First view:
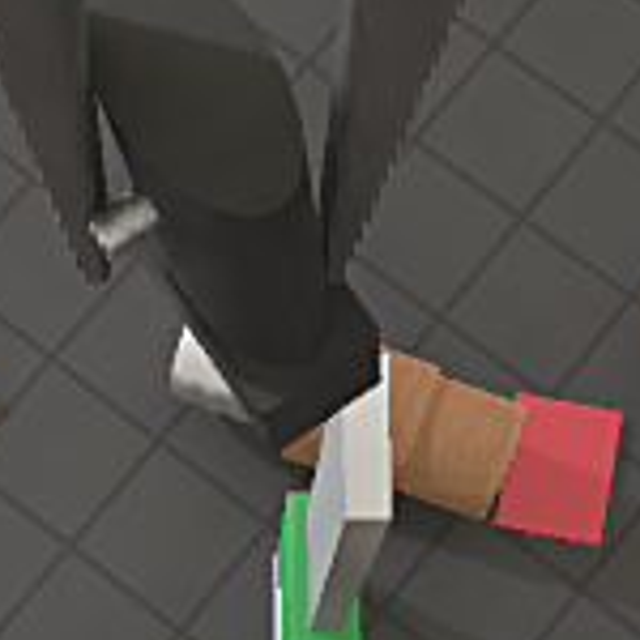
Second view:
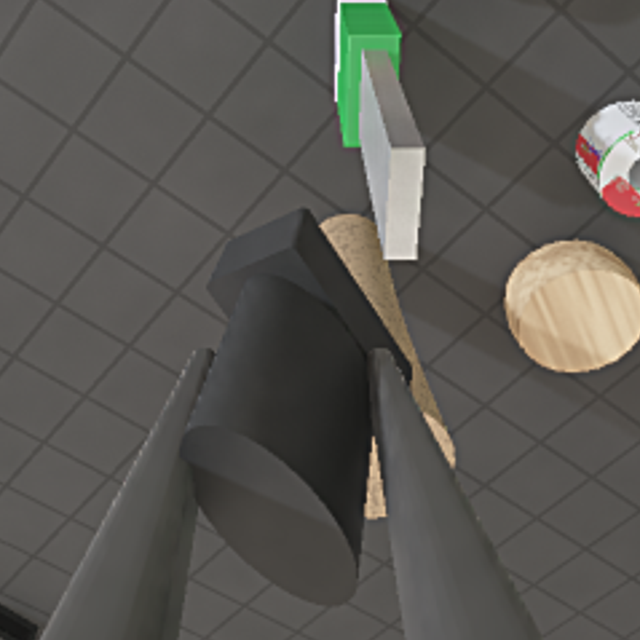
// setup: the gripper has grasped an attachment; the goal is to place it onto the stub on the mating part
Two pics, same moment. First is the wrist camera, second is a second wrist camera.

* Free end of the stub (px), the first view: [366, 434]
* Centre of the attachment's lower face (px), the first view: [252, 307]
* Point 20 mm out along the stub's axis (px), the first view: [388, 364]
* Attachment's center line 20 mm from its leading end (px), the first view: [221, 199]
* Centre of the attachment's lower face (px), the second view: [321, 306]
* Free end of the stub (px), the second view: [403, 206]
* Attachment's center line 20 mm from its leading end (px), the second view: [298, 405]
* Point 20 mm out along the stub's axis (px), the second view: [420, 266]
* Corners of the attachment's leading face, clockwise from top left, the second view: [223, 242], [306, 204], [414, 368], [334, 396]
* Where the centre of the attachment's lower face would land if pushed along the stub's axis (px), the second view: [315, 203]
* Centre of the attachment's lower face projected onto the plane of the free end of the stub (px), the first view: [245, 430]
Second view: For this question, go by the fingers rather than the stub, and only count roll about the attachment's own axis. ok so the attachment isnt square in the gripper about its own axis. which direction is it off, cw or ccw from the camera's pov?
ccw
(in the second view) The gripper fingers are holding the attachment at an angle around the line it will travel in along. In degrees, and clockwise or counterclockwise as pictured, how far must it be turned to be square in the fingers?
32 degrees, clockwise
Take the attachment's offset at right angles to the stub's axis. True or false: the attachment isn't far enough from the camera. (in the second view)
True
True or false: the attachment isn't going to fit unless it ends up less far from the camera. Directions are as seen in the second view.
False
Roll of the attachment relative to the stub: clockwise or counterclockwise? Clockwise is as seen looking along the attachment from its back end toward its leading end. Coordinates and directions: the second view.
Counterclockwise
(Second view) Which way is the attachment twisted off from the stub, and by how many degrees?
Counterclockwise, 32°
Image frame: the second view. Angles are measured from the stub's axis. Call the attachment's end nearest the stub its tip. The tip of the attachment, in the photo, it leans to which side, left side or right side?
right
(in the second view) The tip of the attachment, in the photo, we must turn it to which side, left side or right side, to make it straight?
left
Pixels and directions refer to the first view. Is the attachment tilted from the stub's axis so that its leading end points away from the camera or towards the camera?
Away
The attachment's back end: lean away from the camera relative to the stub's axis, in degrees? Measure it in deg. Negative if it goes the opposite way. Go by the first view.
-3
